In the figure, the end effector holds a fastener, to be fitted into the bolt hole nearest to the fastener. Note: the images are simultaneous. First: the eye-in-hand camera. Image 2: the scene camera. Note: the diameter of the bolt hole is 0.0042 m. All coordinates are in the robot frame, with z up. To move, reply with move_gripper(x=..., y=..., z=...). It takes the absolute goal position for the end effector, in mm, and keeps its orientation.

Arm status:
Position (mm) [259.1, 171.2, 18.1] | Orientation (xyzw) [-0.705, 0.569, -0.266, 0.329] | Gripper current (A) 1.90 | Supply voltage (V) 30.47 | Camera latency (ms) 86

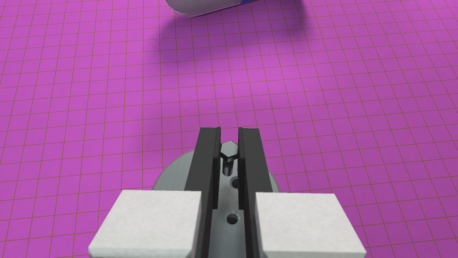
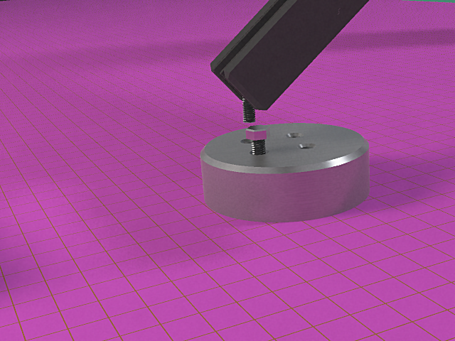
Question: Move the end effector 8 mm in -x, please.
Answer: move_gripper(x=251.1, y=171.2, z=18.1)

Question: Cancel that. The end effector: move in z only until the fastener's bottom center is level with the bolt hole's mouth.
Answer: move_gripper(x=259.1, y=171.2, z=11.1)
